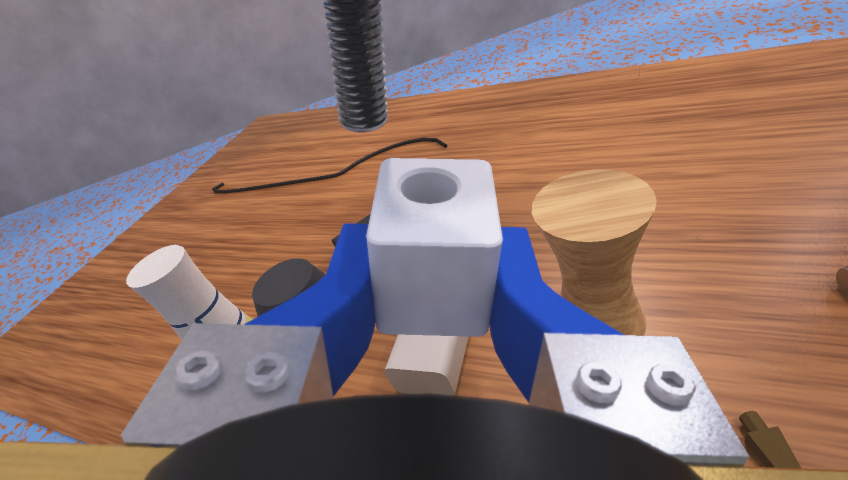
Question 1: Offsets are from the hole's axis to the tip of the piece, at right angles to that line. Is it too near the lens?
No
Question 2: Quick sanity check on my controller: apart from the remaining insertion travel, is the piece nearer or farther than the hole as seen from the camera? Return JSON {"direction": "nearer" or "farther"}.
{"direction": "farther"}
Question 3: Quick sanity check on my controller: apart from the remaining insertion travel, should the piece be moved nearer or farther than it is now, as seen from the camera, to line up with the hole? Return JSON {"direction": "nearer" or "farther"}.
{"direction": "nearer"}
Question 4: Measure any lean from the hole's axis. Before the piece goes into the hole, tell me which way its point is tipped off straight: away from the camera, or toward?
Away
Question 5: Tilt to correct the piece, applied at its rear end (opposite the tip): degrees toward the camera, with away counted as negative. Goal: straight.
-2.9°
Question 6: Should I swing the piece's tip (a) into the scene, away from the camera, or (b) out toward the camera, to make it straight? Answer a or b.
b
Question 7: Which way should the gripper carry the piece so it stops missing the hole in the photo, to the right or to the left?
It should carry it to the right.
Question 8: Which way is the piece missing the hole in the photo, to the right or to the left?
It's missing it to the left.
